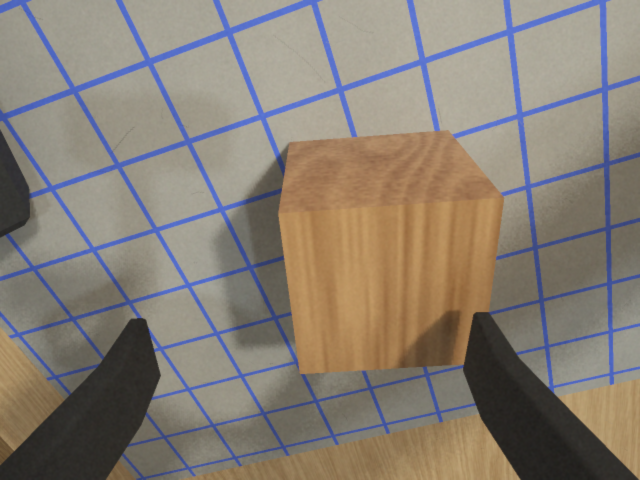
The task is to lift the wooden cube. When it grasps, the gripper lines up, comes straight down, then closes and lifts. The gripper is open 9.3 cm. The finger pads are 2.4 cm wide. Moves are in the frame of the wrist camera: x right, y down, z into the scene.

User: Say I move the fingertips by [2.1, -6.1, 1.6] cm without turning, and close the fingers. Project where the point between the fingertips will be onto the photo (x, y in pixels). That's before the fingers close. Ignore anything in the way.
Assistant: [374, 151]

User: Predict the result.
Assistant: It's held firmly, and lifts cleanly.
